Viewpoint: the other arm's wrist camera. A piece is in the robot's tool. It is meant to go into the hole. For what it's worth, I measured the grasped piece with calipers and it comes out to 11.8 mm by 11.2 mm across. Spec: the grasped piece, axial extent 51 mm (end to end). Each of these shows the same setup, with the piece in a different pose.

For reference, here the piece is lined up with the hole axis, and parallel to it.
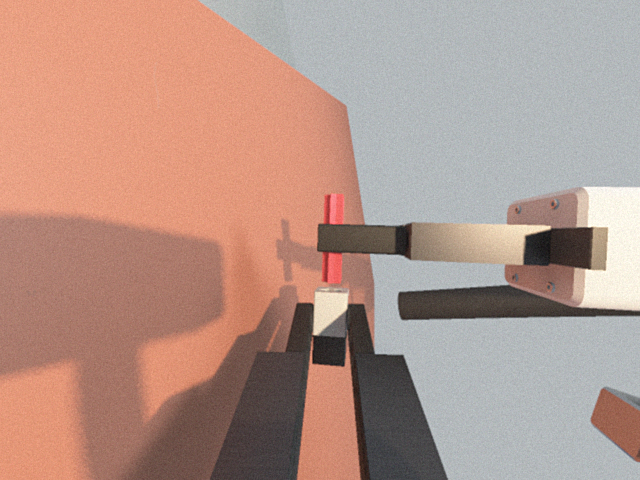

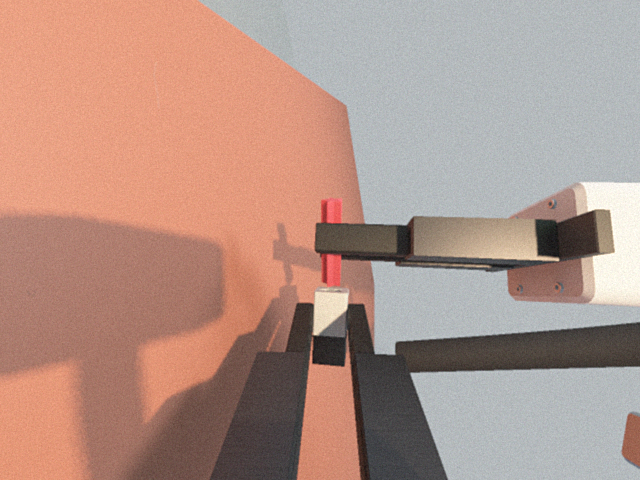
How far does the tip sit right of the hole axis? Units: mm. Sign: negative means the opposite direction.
-0.2
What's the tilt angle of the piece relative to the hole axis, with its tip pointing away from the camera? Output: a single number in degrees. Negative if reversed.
20
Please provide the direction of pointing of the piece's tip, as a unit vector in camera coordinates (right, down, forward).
[0.01, 0.93, 0.36]
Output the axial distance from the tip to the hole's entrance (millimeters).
3.3

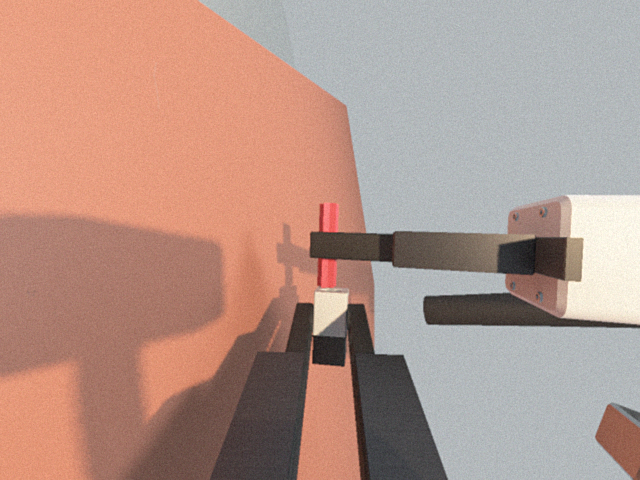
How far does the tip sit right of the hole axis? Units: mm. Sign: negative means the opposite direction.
-3.2
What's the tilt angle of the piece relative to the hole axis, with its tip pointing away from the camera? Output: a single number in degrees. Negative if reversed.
0
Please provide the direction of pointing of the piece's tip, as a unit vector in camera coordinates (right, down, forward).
[-0.03, 1.00, 0.02]
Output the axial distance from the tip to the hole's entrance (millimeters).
0.2
